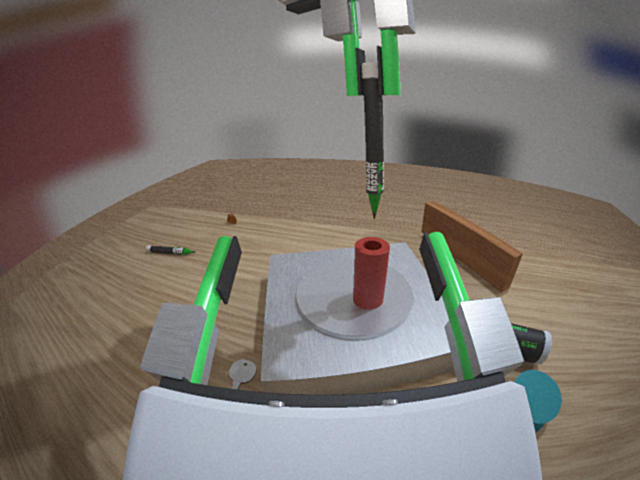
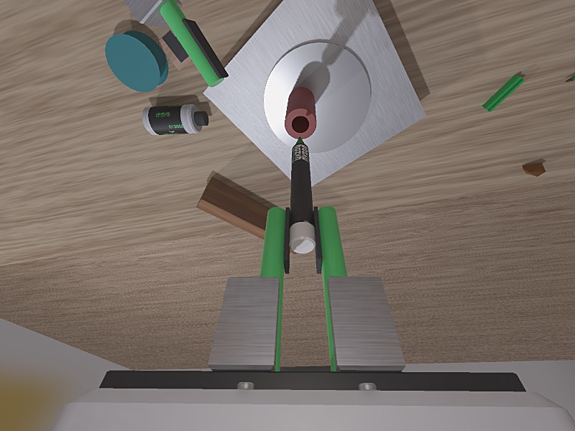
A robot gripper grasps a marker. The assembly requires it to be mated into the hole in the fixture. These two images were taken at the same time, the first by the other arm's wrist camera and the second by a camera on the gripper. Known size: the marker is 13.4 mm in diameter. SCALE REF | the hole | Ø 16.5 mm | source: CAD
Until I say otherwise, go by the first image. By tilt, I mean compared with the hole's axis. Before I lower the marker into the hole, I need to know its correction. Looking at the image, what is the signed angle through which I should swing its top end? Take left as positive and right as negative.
-2°
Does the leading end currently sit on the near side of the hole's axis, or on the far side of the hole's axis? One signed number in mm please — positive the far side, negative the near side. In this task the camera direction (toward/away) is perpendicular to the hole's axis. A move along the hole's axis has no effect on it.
0.7
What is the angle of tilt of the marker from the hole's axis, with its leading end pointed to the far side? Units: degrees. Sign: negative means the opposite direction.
-1
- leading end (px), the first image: (374, 218)
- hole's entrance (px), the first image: (372, 245)
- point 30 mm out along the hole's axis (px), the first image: (374, 212)
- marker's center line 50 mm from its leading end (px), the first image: (374, 156)
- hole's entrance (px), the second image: (300, 124)
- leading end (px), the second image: (299, 137)
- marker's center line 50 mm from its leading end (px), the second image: (300, 169)
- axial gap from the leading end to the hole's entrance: 24.5 mm
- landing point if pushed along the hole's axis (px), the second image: (300, 125)
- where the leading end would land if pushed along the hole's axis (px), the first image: (372, 244)
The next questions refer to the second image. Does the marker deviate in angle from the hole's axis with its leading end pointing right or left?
left
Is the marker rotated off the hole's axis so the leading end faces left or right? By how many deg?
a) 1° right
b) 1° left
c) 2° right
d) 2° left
d
